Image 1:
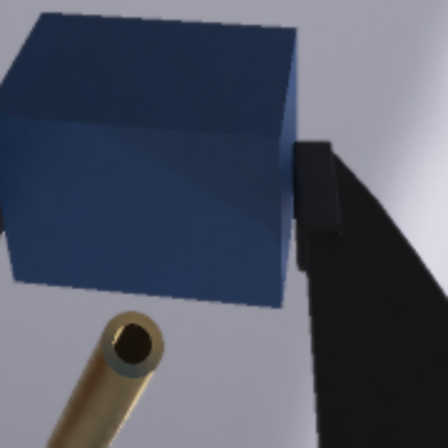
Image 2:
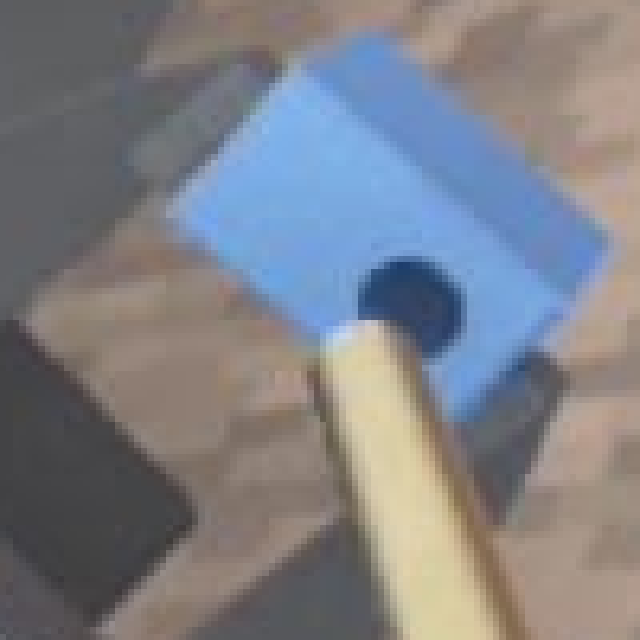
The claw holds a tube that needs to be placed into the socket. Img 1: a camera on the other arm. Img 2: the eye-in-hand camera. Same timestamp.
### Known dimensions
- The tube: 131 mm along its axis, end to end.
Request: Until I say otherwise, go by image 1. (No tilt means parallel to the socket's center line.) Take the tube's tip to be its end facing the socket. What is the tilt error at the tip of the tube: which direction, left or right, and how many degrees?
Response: Right, 17°
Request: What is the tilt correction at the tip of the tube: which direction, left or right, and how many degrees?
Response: Left, 17°
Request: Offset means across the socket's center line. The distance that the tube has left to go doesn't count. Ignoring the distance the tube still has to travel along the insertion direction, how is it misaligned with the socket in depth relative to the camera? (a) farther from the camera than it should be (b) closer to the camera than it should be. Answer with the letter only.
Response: a
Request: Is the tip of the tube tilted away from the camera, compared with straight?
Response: No
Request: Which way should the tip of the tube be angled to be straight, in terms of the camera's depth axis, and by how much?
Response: Away from the camera, 16°
